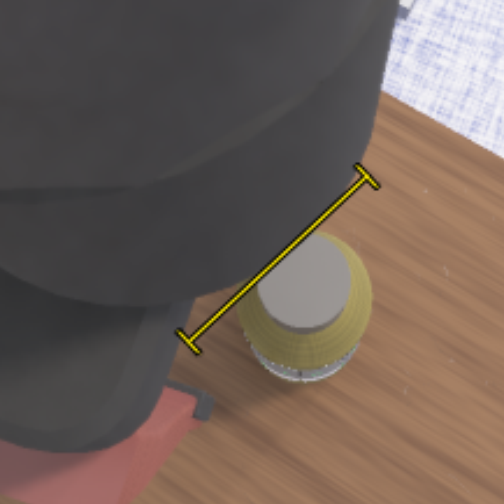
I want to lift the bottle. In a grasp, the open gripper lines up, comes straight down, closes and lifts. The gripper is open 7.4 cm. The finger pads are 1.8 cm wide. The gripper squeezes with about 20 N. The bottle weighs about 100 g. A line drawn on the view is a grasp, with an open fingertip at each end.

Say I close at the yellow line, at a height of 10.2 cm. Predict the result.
It's held firmly, and lifts cleanly.
